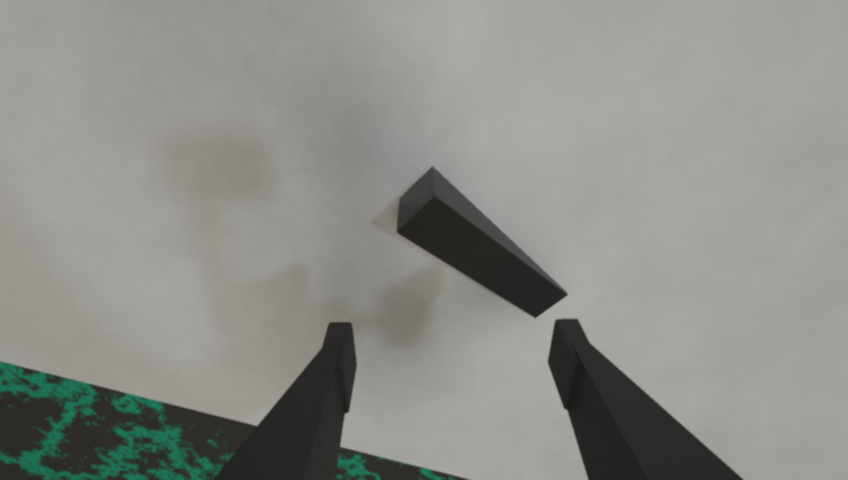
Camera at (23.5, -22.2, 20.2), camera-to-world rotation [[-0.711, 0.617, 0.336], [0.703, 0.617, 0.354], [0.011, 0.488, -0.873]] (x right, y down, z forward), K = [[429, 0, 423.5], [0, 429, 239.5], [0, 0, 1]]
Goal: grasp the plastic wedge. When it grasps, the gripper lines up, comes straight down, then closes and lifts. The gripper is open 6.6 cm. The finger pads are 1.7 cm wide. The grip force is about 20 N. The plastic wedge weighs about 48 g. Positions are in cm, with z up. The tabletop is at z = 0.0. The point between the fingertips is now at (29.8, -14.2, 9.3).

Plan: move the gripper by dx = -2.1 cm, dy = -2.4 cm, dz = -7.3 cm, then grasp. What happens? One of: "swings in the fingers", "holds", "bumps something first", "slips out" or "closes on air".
slips out
